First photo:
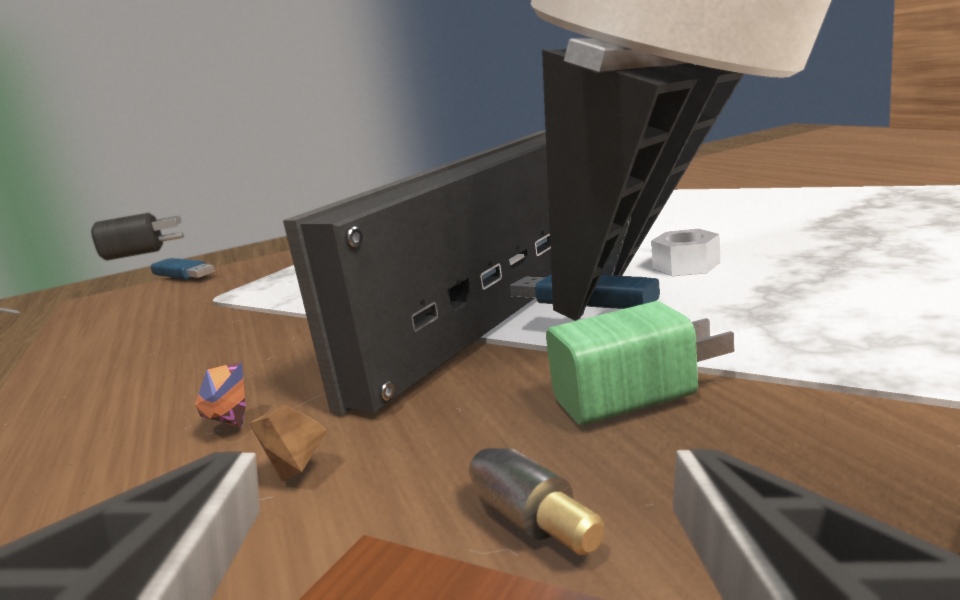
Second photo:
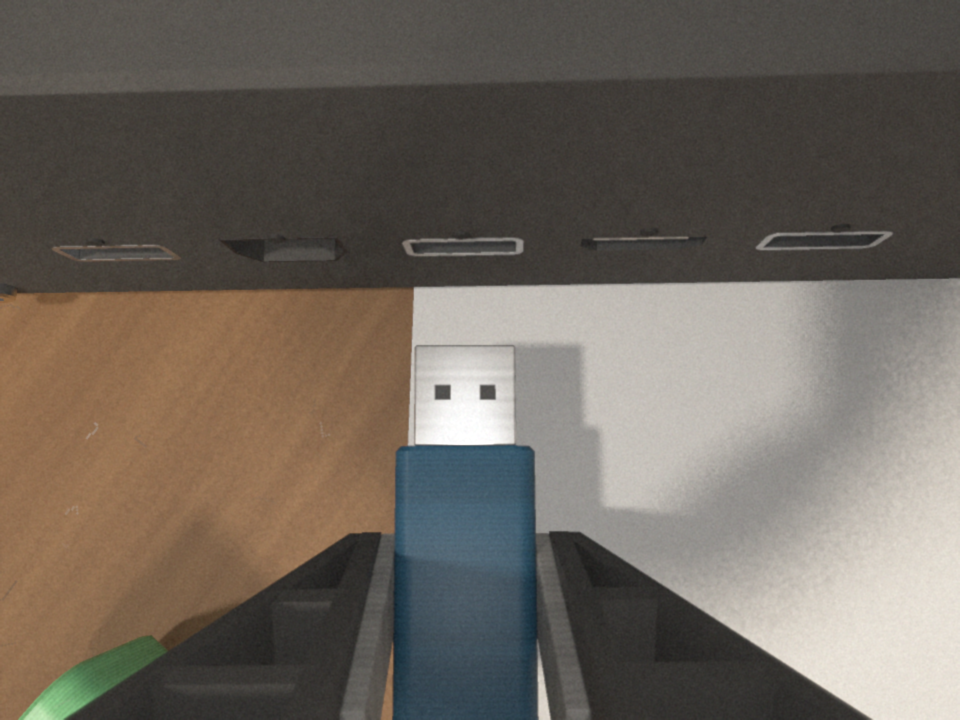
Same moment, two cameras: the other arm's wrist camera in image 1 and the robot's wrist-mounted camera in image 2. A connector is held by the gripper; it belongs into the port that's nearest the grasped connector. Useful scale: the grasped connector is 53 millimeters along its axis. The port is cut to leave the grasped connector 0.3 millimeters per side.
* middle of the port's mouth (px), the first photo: (491, 276)
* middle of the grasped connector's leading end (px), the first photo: (518, 286)
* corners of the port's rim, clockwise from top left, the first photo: (481, 275), (499, 265), (500, 277), (483, 288)
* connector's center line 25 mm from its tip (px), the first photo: (577, 289)
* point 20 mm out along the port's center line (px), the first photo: (536, 278)
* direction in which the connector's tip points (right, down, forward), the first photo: [-0.82, -0.06, 0.57]
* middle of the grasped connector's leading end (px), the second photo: (465, 347)
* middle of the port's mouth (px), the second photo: (463, 247)
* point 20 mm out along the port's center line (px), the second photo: (464, 414)
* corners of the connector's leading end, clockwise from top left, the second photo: (414, 344), (515, 344), (513, 350), (416, 350)
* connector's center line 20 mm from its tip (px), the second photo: (465, 515)
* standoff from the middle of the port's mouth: 11.6 mm
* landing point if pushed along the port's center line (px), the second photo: (464, 254)
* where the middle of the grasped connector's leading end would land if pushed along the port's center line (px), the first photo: (492, 284)

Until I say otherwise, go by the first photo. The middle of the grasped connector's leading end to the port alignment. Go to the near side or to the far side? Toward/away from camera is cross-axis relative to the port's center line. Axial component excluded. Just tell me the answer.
near side

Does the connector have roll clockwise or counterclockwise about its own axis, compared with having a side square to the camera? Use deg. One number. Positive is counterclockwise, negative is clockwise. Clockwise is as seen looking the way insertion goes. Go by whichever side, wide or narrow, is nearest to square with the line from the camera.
+18

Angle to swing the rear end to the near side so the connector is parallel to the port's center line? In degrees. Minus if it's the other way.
0
